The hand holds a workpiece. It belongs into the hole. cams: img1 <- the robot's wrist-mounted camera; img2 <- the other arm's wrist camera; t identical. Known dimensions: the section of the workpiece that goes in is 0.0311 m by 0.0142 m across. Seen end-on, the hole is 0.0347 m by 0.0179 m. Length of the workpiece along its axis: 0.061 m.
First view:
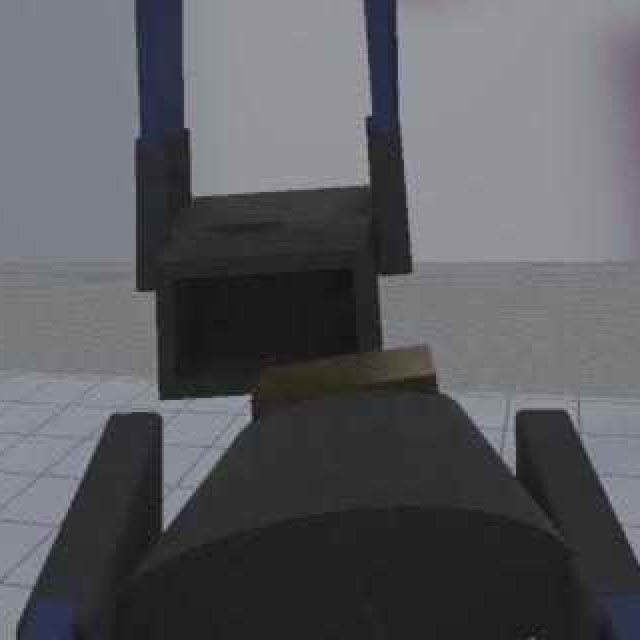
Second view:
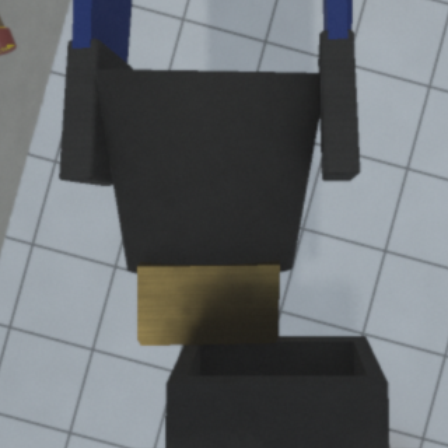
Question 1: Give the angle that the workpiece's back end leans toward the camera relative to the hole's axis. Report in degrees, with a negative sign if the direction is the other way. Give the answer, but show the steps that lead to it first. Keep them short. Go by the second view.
If it were straight, the workpiece would be seen about 72° from end-on
It's seen about 64° from end-on
Its back end leans 72 - 64 = 8° toward the camera, so its tip points away from the camera
Answer: 8
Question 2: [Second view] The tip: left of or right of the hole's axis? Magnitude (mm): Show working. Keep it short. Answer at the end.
Tip at (210, 330), hole at (277, 357)
Gap along the axis ≈ 1.1 mm
Pushed straight in, it lands at (210, 335)
Its miss has a component of 66.7 px left
Scale that way ≈ 4.52 px/mm
Offset = 66.7 / 4.52 = 14.8 mm
Answer: 14.8 mm left
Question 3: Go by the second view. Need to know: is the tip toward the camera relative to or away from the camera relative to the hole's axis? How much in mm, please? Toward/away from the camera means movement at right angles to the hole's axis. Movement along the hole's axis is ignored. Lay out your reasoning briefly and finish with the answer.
The second view: tip at (210, 330), hole at (277, 357)
The first view: tip at (351, 396), hole at (264, 323)
Let g be the gap along the axis, d the offset away from the second view's camera, and s the offset to the right in the second view
s ≈ -14.7 mm
In the second view it looks 5.7 mm out along the axis: 0.93 g + 0.36 d + 0.02 s = 5.7
In the first view it looks 6.9 mm out along the axis: 0.37 g + 0.85 d + 0.37 s = 6.9
Solving: g = 1.0 mm, d = 14.1 mm
Answer: 14.1 mm away
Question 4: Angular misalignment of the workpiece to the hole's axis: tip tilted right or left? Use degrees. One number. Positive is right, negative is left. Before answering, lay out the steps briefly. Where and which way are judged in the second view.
Tip at (210, 330)
50 mm back along its center line: (212, 117)
If it were straight, that would be at (212, 117)
The difference has a component of 1.7 px right
At about 4.27 px/mm, that's 1.7 / 4.27 = 0.4 mm
Its back end leans asin(0.4 / 50) = 0° that way
Answer: 0
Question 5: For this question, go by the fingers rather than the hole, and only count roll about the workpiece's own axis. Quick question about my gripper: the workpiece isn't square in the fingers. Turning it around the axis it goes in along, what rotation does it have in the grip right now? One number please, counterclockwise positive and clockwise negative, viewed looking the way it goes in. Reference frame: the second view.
8°
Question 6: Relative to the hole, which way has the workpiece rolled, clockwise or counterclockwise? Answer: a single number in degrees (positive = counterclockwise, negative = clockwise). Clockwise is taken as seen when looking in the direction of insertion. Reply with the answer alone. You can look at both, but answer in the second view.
4
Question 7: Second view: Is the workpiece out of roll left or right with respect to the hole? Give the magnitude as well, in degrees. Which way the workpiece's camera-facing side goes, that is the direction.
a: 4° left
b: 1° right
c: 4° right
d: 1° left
c
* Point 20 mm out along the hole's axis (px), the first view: (251, 374)
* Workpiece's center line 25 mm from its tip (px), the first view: (347, 456)
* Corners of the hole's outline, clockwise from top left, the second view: (200, 341), (353, 341), (367, 375), (187, 375)
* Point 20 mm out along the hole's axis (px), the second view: (277, 259)
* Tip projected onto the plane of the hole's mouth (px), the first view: (351, 393)
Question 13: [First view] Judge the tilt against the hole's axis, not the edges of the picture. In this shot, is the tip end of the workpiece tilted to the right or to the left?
It's tilted to the right.
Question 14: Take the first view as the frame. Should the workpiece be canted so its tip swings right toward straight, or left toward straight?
Left
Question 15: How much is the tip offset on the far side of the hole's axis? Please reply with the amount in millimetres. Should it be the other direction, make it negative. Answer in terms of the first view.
9.7
